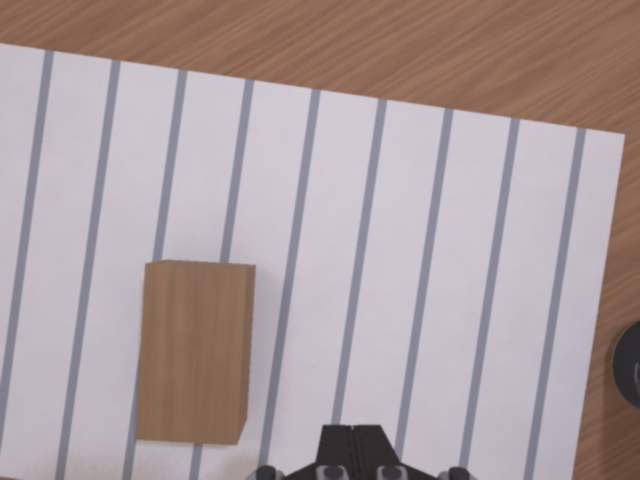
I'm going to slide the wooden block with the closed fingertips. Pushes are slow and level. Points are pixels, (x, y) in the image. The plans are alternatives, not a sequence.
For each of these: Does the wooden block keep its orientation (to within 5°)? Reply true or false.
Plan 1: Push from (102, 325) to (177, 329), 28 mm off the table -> false
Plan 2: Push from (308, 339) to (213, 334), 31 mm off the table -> false
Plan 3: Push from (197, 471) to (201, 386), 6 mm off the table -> true
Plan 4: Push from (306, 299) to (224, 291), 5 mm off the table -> false
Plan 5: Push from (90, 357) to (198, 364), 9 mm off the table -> false
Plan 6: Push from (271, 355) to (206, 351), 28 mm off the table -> true
